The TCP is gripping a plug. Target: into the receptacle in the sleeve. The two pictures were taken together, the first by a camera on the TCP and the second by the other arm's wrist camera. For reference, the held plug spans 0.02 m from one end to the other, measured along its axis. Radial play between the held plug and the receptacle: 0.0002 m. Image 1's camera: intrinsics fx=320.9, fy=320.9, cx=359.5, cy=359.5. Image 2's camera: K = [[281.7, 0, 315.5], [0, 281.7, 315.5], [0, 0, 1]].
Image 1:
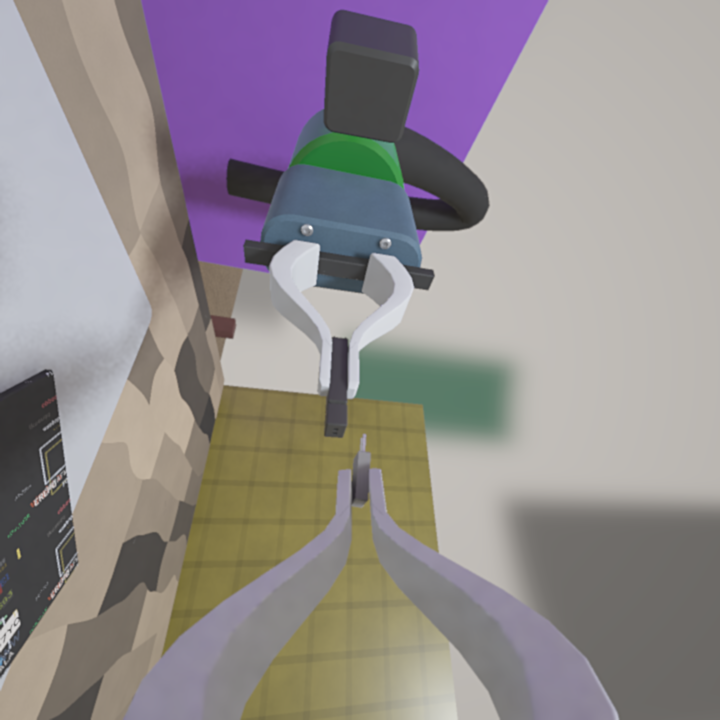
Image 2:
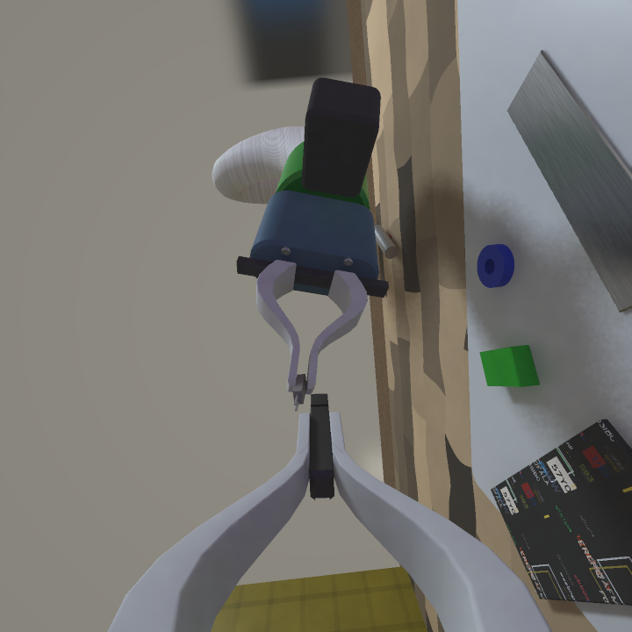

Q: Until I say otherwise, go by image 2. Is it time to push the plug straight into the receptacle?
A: Not yet. Swing the plug's rear end 5° to the left, pivoting on its tip. Roll it 5° anticlockwise, as seen from its rear end. Move the plug 9 mm to the right and 2 mm nearer to the camera. Then push it straight in.

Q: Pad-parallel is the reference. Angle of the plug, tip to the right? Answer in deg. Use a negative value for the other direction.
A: -6

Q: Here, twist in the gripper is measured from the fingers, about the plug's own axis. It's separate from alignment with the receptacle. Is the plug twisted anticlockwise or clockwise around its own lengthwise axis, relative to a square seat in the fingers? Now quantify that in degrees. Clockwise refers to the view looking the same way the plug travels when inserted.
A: Hard to tell from this view: probably between 32° clockwise and 2° clockwise. A closer look or another angle would help.

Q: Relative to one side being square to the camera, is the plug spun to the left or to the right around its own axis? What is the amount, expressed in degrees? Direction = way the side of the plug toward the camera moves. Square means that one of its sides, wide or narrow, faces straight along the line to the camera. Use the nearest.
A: Hard to tell from this view: somewhere between 38° left and 8° left. A closer look or another angle would help.
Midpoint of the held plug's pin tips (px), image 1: (363, 436)
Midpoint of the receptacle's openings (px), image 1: (335, 431)
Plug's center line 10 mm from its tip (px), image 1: (361, 468)
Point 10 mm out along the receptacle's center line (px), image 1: (333, 464)
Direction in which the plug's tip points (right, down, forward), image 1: [0.07, -0.75, 0.66]
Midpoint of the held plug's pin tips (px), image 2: (295, 407)
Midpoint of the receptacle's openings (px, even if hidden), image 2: (319, 403)
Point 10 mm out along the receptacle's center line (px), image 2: (319, 389)
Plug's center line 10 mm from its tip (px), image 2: (299, 392)
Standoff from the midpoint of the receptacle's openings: 0 mm
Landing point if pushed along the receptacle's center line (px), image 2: (295, 407)
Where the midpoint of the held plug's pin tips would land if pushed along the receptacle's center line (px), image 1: (363, 436)
